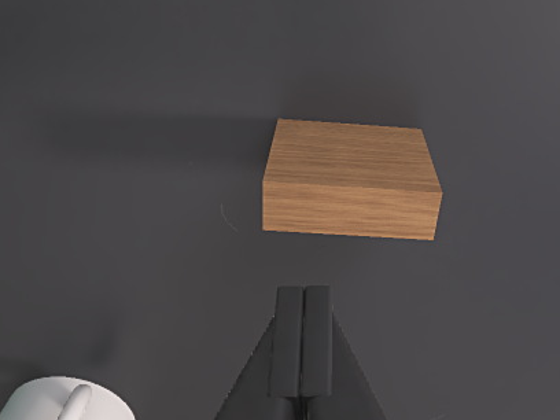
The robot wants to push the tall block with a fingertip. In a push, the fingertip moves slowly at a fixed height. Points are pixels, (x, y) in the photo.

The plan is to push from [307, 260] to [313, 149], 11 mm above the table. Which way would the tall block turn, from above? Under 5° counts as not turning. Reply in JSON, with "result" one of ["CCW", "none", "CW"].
{"result": "CW"}
